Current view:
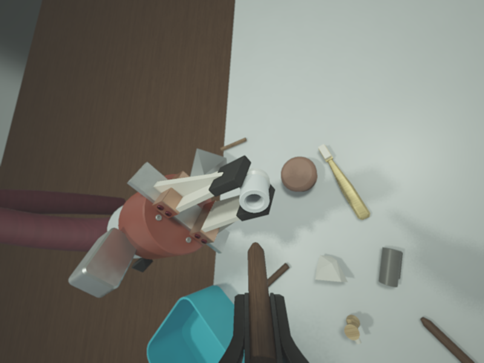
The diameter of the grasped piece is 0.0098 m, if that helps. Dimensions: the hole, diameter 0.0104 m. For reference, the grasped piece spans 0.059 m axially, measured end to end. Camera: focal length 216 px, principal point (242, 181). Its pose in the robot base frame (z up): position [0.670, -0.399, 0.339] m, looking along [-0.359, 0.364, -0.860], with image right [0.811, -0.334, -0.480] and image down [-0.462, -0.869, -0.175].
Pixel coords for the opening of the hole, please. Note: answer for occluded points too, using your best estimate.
(254, 201)

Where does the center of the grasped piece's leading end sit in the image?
(255, 245)

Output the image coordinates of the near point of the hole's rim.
(254, 195)

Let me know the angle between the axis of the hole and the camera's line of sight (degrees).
39.6

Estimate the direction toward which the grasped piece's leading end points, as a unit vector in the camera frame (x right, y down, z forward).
[0.01, -0.46, 0.89]

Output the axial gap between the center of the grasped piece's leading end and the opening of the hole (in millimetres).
15.8

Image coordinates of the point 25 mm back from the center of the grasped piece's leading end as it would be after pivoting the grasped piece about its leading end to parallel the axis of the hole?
(255, 284)

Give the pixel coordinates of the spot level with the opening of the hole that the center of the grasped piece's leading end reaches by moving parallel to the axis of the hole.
(255, 225)

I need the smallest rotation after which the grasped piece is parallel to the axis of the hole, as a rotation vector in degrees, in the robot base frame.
[4, -4, -4]

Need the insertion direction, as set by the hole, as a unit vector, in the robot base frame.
[0.00, 0.77, -0.63]

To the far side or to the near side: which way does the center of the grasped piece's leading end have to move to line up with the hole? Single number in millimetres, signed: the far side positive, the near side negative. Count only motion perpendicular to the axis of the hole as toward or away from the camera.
-20.6

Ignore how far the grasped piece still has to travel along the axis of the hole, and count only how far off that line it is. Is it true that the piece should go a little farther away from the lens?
No

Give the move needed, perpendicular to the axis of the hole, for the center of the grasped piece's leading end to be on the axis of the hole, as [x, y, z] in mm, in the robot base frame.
[11.0, 11.1, 13.5]

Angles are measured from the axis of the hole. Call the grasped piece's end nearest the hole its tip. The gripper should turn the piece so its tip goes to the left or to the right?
So the tip goes to the right.

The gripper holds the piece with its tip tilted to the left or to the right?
The tip is tilted to the left.

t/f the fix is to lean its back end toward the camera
false
